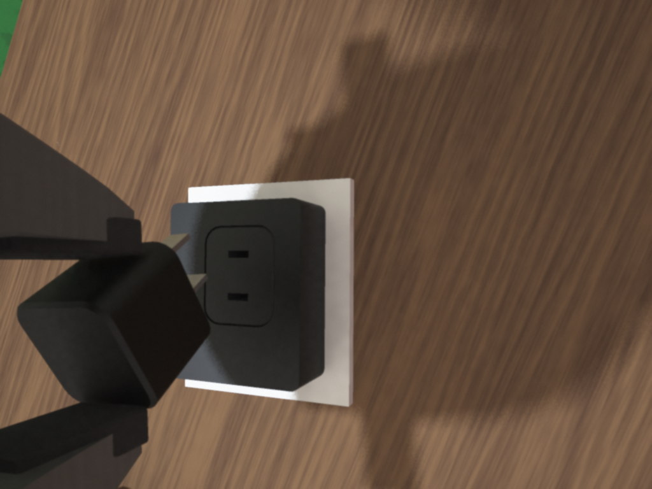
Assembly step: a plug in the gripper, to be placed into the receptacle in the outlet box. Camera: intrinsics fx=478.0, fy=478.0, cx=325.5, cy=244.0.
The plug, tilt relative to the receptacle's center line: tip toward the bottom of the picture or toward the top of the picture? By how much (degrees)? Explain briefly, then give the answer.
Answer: Tip at (189, 256)
30 mm back along its center line: (116, 328)
If it were straight, that would be at (100, 254)
The difference has a component of 75.2 px toward the bottom of the picture
At about 4.66 px/mm, that's 75.2 / 4.66 = 16.1 mm
Its rear end leans asin(16.1 / 30) = 32° that way, so its tip points toward the top of the picture
So: 32° up
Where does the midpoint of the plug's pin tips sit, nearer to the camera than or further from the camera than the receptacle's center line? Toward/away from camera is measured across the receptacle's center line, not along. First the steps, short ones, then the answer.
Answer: Tip at (189, 256), receptacle at (238, 275)
Gap along the axis ≈ 16.0 mm
Pushed straight in, it lands at (223, 257)
Its miss has a component of 14.6 px further from the camera
Scale that way ≈ 2.87 px/mm
Offset = 14.6 / 2.87 = 5.1 mm
So: further
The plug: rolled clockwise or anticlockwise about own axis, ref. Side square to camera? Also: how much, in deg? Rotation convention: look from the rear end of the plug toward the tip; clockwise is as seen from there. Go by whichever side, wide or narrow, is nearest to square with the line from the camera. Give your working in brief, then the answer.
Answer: Across its tip, its midline runs from (179, 233) to (199, 278)
Square to the camera, that would run from (170, 237) to (209, 274)
So it's rolled about 31° clockwise
So: 31° clockwise
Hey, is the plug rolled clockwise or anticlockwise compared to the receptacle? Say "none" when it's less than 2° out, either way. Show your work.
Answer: Across its tip, its midline runs from (179, 233) to (199, 278)
Matched to the receptacle, that would run from (181, 233) to (198, 278)
So it's rolled about 4° anticlockwise
So: anticlockwise
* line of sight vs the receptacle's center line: 32°
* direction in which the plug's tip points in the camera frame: [0.31, -0.51, 0.81]
